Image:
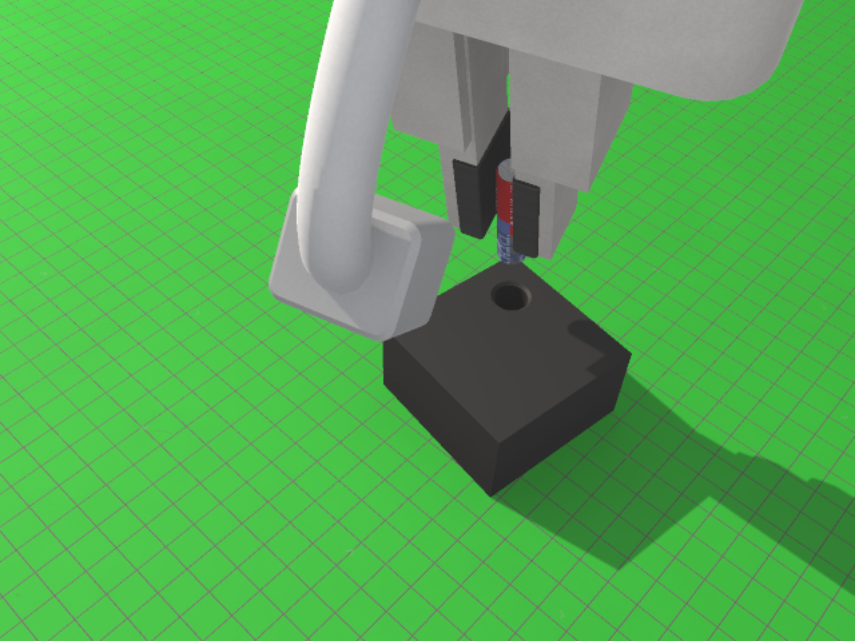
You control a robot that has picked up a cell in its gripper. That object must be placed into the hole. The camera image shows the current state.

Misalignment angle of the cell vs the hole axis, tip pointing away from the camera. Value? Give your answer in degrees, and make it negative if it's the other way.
12

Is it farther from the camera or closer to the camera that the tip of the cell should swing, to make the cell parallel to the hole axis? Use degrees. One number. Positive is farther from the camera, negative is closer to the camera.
-12

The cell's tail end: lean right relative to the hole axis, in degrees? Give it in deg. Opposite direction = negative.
-4
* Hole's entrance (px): x=511, y=295
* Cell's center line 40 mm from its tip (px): x=513, y=178
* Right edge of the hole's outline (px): x=528, y=298
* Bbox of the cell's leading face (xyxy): [497, 240, 526, 264]
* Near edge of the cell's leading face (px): x=510, y=264
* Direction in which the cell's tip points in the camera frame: [0.07, 0.51, 0.86]
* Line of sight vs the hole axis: 44 degrees
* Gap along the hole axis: 21.2 mm
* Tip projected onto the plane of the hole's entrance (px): x=506, y=294
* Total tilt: 13 degrees
